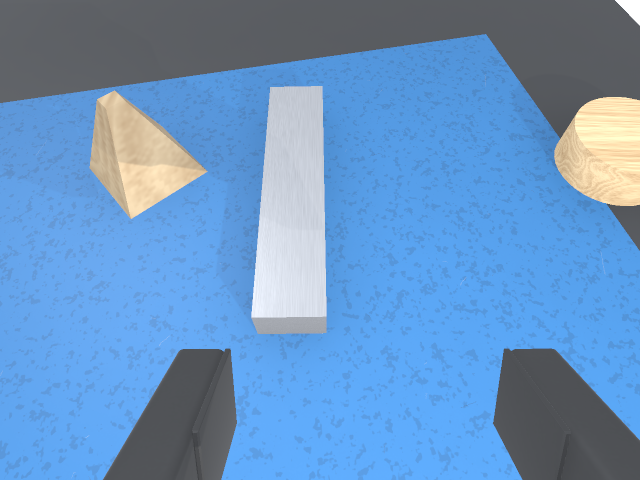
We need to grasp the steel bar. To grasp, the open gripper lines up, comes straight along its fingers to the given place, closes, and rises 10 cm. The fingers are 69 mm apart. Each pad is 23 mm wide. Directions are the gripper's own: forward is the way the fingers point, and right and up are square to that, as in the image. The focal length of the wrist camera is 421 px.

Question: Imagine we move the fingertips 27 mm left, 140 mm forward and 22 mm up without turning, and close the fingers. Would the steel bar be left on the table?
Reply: No

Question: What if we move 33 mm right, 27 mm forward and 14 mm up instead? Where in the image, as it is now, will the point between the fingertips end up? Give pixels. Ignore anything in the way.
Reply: (463, 292)
